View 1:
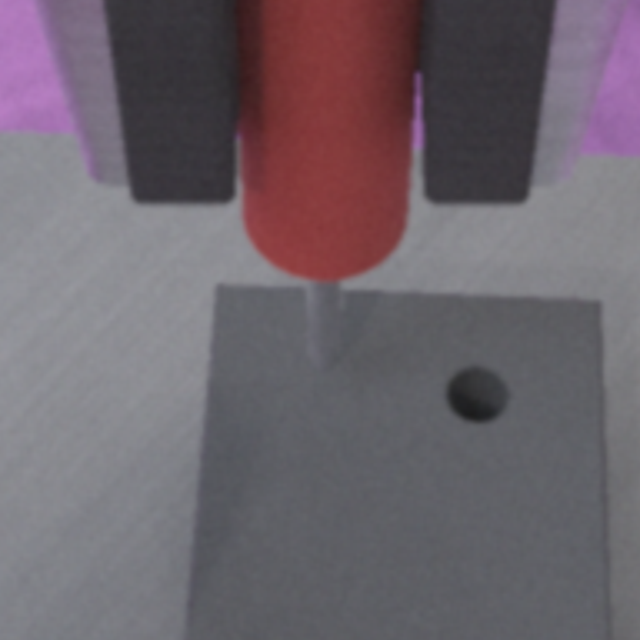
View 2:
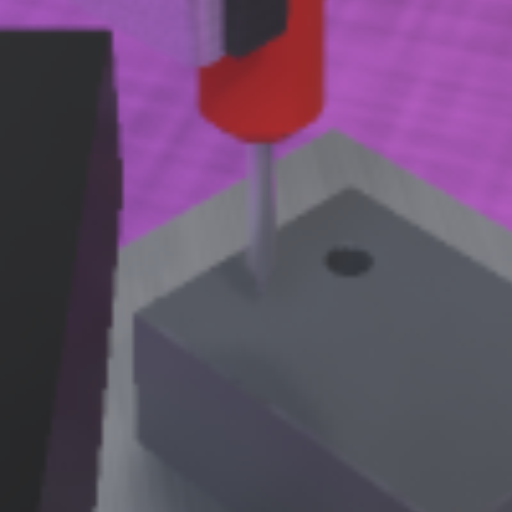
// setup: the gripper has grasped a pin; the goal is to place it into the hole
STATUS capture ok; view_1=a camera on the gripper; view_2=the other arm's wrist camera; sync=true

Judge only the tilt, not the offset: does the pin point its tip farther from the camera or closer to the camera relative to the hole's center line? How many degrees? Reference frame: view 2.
2.6° closer
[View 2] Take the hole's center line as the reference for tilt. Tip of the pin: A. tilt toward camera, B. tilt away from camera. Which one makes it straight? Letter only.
B
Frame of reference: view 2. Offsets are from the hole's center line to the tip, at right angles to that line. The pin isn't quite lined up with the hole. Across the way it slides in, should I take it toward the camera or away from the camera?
away
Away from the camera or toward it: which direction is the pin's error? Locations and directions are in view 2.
Toward the camera.
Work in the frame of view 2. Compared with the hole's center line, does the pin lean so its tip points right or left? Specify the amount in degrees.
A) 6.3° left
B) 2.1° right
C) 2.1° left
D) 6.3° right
B
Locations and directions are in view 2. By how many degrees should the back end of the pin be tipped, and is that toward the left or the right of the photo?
2.1°, toward the right.
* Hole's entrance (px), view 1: (477, 393)
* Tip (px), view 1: (322, 373)
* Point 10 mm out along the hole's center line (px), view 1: (486, 321)
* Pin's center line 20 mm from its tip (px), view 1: (325, 200)
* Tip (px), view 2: (262, 297)
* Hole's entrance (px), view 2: (348, 259)
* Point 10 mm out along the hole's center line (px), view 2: (354, 166)
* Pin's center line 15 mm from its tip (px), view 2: (261, 145)
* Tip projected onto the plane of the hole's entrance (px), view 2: (261, 311)
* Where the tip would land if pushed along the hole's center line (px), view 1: (322, 383)
